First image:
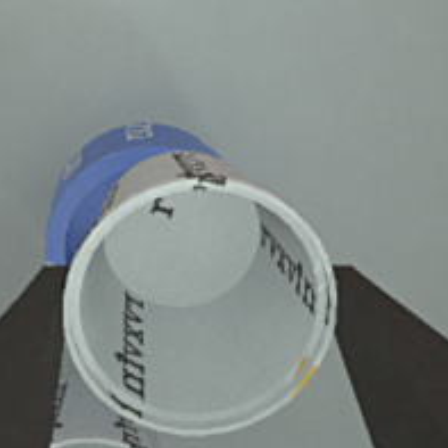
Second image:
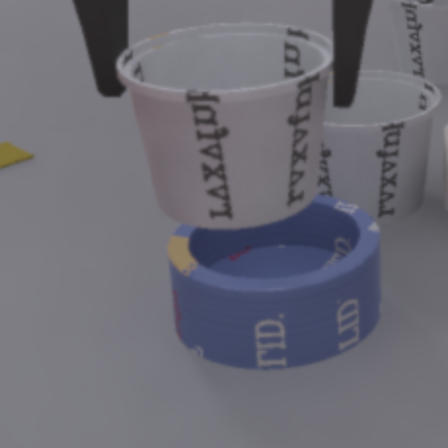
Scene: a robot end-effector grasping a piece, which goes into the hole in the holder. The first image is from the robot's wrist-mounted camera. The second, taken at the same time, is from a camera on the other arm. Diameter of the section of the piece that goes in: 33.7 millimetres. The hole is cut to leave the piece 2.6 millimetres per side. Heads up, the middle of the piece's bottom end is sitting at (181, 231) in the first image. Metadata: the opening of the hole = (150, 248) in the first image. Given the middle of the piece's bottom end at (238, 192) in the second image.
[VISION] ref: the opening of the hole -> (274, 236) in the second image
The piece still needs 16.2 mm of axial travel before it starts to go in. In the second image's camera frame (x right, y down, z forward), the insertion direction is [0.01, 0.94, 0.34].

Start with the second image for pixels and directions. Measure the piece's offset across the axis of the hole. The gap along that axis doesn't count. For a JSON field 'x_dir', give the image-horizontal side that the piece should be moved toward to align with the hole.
right
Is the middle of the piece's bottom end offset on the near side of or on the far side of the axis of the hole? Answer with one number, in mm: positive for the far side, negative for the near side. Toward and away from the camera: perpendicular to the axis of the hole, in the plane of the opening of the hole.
-10
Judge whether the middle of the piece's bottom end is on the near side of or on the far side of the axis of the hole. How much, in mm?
10 mm to the near side
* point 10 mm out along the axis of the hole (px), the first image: (153, 269)
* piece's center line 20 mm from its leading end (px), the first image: (192, 278)
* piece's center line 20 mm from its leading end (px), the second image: (231, 105)
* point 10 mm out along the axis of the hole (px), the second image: (272, 196)
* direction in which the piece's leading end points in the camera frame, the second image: [0.01, 0.94, 0.35]
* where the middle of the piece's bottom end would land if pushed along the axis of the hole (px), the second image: (243, 260)
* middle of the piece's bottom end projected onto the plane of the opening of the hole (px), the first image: (173, 201)
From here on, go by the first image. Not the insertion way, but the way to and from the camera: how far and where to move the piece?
10 mm farther from the camera
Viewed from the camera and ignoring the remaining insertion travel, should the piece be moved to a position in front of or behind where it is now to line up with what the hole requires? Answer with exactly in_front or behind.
behind
